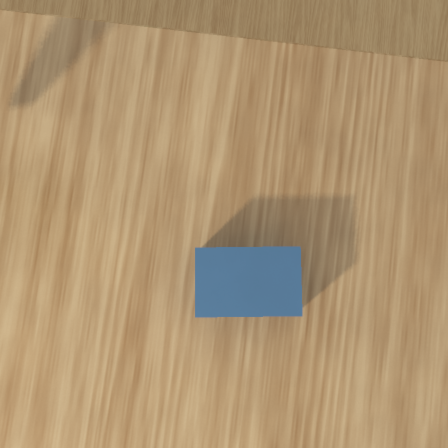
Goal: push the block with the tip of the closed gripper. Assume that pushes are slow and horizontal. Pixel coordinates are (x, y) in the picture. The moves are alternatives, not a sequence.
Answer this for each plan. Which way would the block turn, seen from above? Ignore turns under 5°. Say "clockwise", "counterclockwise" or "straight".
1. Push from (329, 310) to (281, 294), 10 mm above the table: straight
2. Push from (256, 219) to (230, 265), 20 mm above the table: counterclockwise
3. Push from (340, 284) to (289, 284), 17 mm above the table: straight
